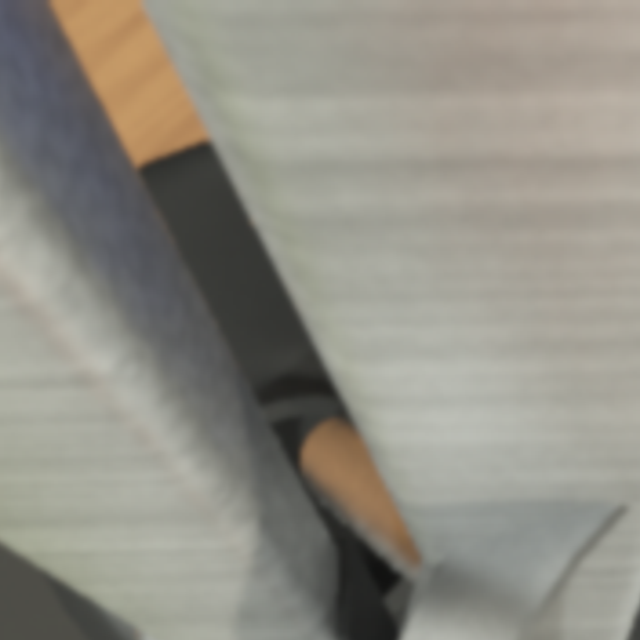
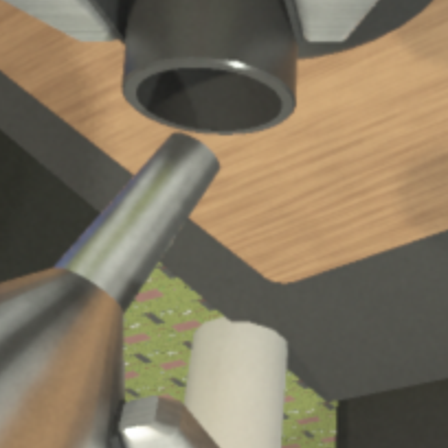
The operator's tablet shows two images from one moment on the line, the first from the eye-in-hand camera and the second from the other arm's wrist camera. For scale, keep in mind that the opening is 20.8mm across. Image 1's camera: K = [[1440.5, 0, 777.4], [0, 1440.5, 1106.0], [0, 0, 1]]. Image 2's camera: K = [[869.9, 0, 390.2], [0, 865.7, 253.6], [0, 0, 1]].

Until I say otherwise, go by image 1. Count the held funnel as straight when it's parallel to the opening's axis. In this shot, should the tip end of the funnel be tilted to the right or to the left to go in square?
It should be tilted to the right.
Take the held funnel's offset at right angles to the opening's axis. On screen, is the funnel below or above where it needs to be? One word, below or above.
above
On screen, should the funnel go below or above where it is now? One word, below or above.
below
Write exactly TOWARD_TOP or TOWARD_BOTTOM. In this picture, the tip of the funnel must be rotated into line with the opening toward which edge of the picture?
TOWARD_BOTTOM
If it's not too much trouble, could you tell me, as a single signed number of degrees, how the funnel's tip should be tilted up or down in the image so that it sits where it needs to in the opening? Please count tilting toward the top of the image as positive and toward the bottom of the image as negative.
-14°
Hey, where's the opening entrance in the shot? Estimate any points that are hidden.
(322, 517)
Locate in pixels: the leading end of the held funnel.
(340, 462)
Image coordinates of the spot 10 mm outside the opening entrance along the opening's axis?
(319, 533)
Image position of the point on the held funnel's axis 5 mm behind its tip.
(363, 479)
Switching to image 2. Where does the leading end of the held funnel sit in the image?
(194, 154)
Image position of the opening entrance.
(210, 101)
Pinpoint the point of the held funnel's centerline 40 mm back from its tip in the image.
(25, 374)
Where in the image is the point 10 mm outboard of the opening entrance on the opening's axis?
(206, 165)
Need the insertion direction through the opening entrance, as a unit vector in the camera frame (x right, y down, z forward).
[0.00, -0.96, 0.27]
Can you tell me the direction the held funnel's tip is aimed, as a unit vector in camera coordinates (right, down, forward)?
[0.43, -0.76, 0.48]
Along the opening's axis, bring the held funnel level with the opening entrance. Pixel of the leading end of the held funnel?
(196, 119)
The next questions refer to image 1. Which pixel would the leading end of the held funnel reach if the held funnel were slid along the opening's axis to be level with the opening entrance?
(341, 455)
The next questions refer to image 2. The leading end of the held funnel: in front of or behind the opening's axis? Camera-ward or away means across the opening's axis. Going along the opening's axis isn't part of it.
behind
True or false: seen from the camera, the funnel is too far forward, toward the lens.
False
